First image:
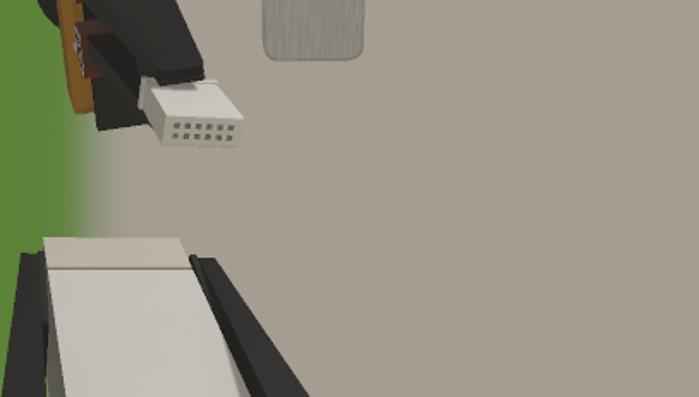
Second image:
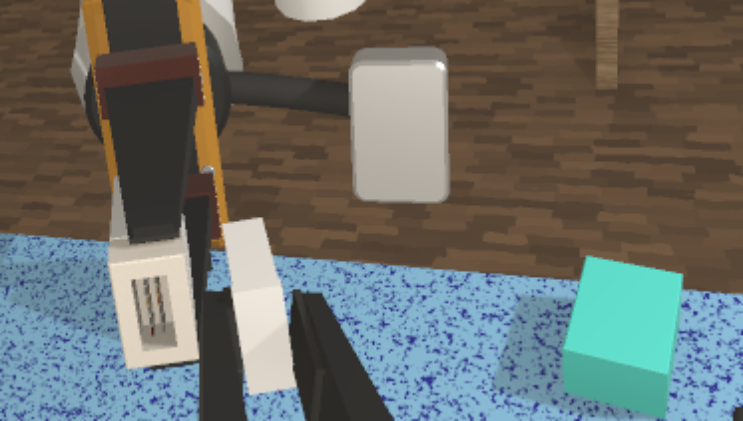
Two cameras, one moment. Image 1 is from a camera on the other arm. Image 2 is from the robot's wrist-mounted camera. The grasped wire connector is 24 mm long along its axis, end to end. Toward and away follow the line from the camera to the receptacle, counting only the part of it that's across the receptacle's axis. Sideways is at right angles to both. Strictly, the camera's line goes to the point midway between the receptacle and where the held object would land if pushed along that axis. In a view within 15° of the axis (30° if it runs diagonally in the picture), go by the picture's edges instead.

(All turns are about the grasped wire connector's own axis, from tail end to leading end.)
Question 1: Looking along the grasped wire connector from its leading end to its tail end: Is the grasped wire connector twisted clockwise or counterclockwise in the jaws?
Clockwise
